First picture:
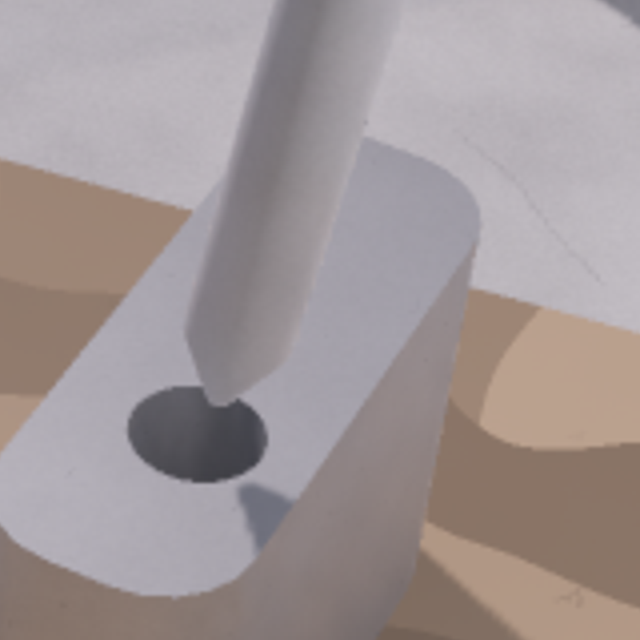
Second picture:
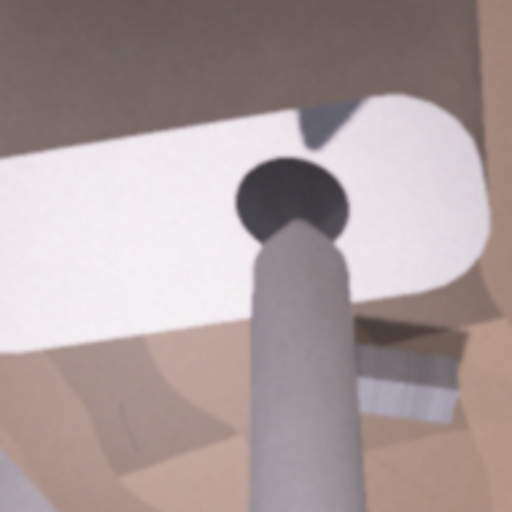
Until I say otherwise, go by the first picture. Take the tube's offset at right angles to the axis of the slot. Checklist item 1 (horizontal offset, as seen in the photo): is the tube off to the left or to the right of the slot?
Right

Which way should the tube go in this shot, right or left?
It should go left.

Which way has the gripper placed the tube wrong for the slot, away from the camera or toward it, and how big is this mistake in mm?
Toward the camera, 2.6 mm.

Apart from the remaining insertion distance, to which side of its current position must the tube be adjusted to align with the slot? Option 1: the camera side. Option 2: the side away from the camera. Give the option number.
2

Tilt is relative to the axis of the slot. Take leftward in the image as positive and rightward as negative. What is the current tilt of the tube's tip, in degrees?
6.0°

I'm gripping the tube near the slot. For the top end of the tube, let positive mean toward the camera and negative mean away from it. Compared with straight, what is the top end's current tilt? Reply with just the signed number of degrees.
8.0

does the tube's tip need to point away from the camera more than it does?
no
